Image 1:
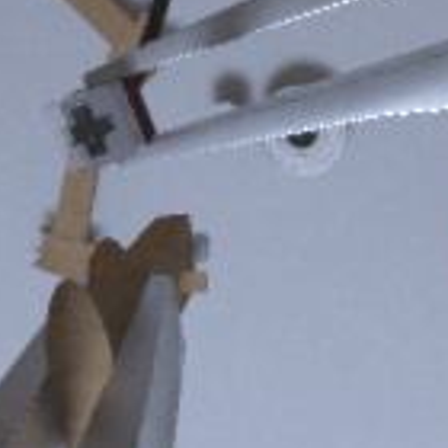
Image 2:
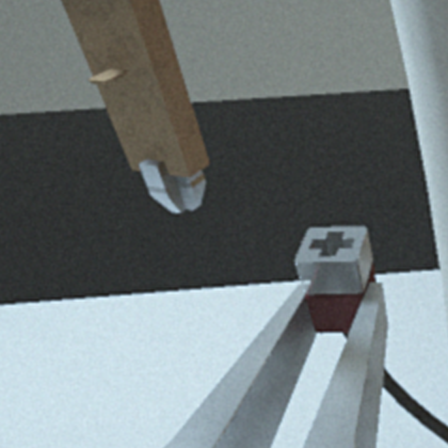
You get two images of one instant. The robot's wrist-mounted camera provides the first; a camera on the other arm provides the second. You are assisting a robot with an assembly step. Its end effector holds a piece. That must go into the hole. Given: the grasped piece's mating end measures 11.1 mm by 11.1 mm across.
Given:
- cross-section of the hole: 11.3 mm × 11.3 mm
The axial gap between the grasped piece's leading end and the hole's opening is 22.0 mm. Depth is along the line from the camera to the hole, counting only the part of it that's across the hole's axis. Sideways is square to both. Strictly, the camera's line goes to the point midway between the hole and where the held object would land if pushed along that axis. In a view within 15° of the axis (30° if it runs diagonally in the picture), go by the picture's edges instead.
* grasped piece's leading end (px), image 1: x=186, y=237
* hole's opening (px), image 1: x=89, y=131
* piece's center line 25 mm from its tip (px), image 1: x=160, y=275
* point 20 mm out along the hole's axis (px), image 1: x=64, y=149
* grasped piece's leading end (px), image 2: x=185, y=205
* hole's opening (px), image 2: x=331, y=243
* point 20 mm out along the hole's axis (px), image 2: x=315, y=174
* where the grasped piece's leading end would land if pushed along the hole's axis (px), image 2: x=216, y=285
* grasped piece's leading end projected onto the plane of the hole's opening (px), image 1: x=202, y=210
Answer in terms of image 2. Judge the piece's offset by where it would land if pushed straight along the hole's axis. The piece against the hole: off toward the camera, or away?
toward the camera
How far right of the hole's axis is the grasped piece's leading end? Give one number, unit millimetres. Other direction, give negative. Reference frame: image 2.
-29.0
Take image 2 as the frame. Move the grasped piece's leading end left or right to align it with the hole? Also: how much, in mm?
right, 29.0 mm
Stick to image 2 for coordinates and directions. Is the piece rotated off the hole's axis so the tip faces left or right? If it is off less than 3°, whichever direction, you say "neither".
neither
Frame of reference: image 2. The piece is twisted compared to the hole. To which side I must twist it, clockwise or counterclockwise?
Counterclockwise
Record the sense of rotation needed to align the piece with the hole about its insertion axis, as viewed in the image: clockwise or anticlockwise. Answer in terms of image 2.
anticlockwise
